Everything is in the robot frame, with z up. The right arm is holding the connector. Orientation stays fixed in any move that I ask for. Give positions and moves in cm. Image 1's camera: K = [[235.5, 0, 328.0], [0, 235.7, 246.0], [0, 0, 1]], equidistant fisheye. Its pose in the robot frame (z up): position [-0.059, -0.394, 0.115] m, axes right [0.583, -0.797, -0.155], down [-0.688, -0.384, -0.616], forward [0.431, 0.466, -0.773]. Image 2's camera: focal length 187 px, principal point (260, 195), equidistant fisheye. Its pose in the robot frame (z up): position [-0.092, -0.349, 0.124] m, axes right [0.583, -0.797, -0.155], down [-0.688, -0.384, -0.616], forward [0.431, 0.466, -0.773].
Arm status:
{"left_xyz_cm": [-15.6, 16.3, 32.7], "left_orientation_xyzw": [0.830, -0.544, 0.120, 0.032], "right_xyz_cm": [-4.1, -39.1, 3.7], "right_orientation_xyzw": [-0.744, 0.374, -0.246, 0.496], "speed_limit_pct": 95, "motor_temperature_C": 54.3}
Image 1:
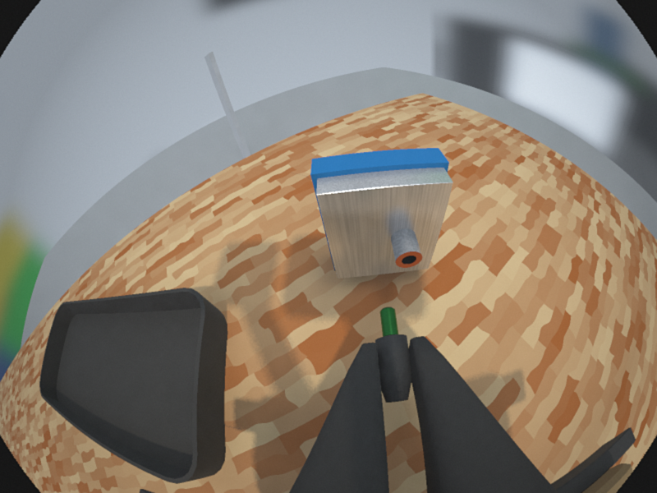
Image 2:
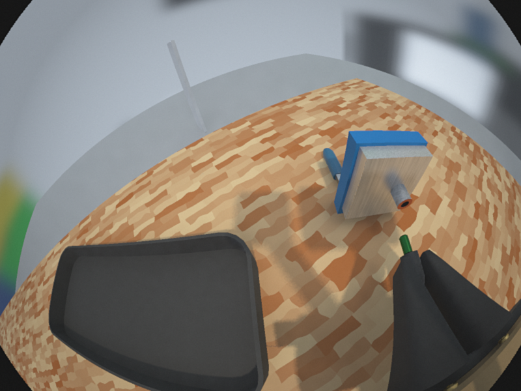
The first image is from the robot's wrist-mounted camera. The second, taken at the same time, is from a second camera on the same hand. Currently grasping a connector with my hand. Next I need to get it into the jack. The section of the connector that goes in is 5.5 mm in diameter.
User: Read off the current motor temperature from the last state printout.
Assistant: 54.3 C
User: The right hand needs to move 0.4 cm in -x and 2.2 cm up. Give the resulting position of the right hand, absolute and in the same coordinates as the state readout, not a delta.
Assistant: [-4.5, -39.1, 5.9]
